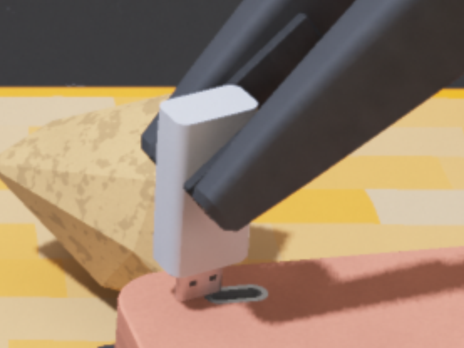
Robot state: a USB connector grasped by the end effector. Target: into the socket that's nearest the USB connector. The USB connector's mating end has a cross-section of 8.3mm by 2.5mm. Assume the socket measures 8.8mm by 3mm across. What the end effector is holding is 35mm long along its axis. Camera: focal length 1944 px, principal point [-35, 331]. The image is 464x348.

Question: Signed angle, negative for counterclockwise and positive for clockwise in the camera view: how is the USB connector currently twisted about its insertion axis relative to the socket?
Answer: -12.6°
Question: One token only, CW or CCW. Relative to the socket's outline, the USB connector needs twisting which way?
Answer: CW
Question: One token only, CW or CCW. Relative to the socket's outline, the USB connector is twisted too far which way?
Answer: CCW
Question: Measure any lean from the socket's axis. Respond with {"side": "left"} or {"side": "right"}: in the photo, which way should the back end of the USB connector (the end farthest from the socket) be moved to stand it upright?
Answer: {"side": "right"}
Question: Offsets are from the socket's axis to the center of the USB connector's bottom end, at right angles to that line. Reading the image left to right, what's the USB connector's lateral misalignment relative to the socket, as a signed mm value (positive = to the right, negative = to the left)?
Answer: -6 mm
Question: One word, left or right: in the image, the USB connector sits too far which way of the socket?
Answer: left
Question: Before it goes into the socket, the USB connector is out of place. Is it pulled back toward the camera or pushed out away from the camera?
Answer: Pulled back
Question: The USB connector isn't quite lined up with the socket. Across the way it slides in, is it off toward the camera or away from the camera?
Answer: toward
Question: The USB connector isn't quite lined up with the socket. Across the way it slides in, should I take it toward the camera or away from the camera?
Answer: away
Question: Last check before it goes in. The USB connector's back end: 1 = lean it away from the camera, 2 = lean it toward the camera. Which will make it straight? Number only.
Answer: 1
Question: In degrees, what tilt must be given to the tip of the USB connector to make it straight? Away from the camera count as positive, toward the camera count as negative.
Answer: -3.8°
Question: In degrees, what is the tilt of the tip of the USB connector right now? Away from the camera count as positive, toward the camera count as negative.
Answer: +3.8°
